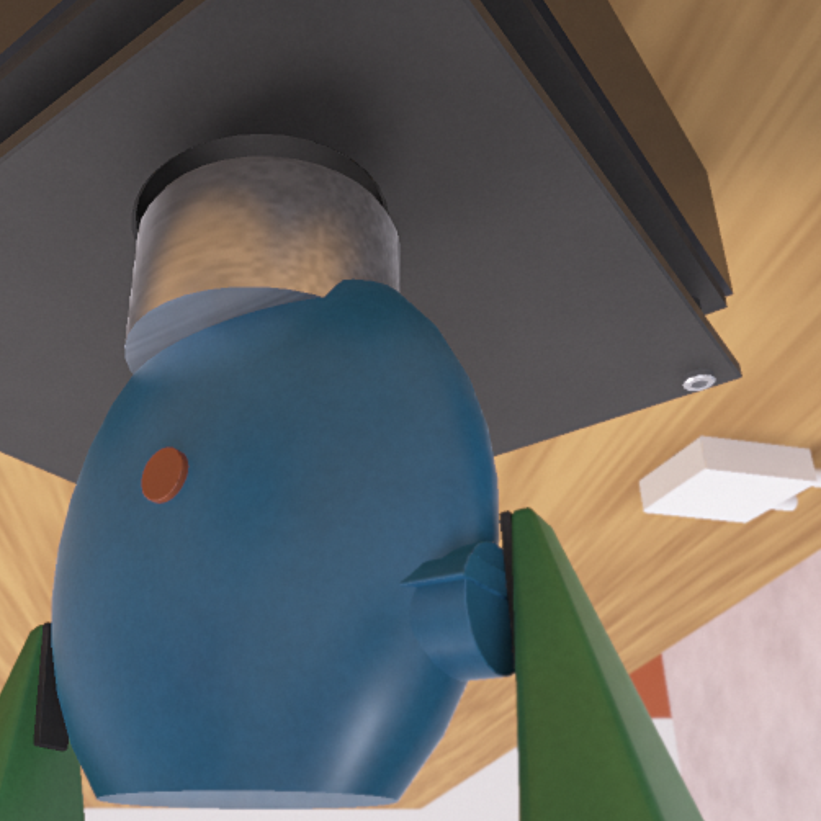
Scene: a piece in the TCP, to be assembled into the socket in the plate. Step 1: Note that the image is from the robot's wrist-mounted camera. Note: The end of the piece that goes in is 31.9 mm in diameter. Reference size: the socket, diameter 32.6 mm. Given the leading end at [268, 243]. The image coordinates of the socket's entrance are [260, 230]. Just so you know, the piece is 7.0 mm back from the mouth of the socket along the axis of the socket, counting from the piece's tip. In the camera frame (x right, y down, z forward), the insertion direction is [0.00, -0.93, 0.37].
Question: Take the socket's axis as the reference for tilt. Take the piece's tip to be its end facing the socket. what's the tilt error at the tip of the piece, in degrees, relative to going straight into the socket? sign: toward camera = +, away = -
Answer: +2°

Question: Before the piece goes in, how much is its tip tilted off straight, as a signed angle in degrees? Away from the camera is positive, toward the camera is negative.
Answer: -2°

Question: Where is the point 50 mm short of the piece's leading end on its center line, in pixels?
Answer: [244, 639]

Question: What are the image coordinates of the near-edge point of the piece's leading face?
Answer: [268, 156]

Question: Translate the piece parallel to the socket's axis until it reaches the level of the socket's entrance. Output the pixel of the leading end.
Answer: [268, 197]

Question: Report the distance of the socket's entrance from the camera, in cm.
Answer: 13.6 cm

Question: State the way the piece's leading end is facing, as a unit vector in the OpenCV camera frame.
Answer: [0.06, -0.94, 0.34]

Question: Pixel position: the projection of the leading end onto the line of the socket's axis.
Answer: [260, 274]

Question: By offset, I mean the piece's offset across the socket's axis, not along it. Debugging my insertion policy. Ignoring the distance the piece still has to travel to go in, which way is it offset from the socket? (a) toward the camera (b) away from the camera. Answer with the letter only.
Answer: a

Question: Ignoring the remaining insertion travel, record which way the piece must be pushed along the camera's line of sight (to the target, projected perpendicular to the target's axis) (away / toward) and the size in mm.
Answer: Away, 6.3 mm
